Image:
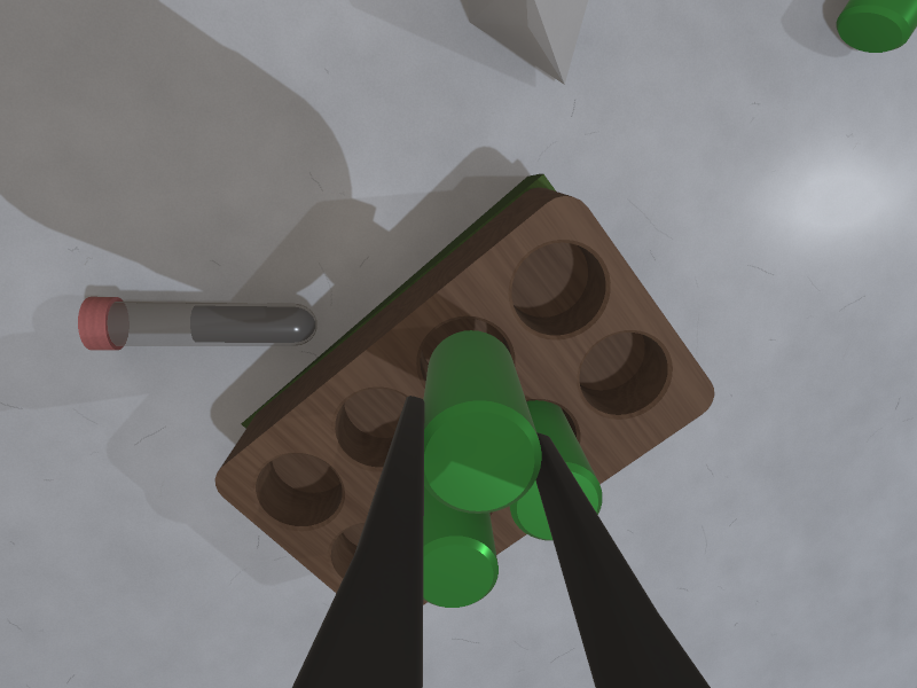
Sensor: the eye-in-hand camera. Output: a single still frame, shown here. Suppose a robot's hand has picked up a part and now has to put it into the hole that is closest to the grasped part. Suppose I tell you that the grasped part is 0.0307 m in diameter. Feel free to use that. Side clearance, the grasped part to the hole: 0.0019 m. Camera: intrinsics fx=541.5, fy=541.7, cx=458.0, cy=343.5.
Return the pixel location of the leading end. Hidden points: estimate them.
(470, 370)

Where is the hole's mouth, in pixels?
(466, 363)

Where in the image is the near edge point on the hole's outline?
(458, 320)

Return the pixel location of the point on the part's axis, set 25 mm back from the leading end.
(473, 396)

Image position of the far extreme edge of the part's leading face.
(476, 404)

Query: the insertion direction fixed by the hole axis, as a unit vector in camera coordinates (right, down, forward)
[-0.05, -0.33, 0.94]

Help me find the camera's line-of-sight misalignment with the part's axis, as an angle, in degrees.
20

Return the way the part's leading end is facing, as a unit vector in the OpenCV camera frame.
[-0.01, -0.29, 0.96]

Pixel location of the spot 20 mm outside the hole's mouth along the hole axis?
(469, 385)

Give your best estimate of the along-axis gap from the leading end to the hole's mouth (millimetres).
8.8

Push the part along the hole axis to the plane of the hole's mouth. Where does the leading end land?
(469, 361)

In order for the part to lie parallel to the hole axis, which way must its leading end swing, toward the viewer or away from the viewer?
toward

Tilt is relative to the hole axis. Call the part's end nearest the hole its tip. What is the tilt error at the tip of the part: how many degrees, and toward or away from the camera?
3° away from the camera

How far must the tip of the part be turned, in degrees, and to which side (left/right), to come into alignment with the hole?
2 degrees, left

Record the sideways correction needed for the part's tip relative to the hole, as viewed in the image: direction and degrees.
Left, 2°

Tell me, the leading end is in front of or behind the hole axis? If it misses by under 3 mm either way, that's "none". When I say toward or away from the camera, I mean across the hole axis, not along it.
none
